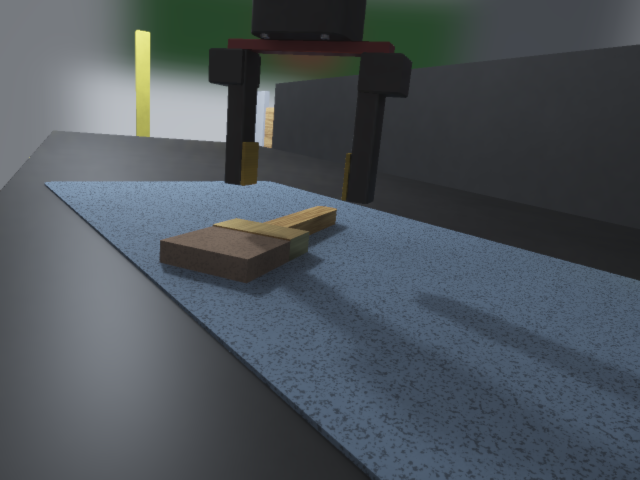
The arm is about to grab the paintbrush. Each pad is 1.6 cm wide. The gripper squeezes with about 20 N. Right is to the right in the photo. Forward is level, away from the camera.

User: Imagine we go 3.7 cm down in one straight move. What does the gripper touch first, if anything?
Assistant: The paintbrush
